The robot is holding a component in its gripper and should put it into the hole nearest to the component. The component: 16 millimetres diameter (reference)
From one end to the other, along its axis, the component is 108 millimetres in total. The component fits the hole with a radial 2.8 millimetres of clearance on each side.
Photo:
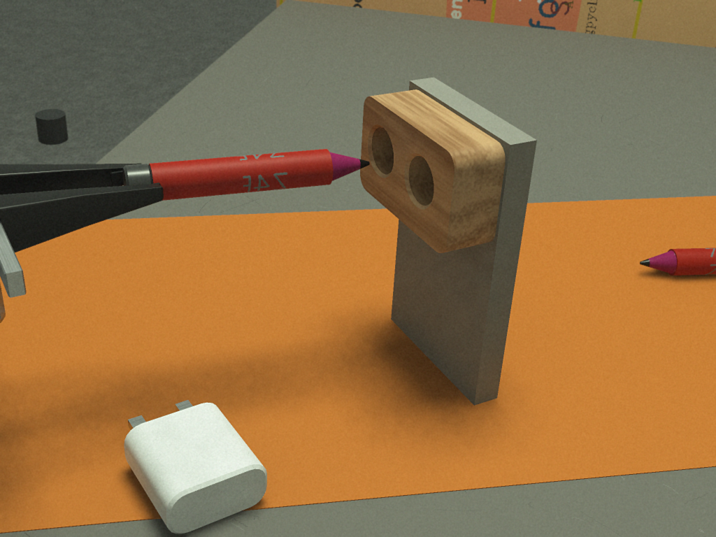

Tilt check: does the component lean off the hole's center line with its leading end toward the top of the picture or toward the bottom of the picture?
Down
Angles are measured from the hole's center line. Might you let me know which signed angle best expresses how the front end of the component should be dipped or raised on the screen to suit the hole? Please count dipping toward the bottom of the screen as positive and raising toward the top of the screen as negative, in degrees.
-5°
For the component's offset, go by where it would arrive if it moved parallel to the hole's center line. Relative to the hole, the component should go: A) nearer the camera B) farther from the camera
B
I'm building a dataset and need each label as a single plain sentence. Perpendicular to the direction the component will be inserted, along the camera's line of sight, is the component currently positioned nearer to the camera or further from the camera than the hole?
It is positioned nearer to the camera.
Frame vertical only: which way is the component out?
Toward the bottom
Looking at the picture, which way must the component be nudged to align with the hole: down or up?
Up
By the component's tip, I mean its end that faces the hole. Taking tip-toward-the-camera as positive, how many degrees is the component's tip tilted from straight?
8 degrees
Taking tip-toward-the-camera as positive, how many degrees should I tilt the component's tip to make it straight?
-8 degrees
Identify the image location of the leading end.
(369, 163)
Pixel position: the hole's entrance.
(380, 151)
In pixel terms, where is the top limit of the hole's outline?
(376, 127)
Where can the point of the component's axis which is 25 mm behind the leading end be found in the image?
(315, 167)
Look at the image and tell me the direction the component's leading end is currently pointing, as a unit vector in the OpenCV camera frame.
[0.95, -0.12, 0.31]
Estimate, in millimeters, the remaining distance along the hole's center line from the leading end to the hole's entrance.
8.1 mm
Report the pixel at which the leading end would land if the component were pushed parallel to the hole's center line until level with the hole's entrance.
(384, 160)
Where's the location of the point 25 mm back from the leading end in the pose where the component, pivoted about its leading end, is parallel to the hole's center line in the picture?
(319, 172)
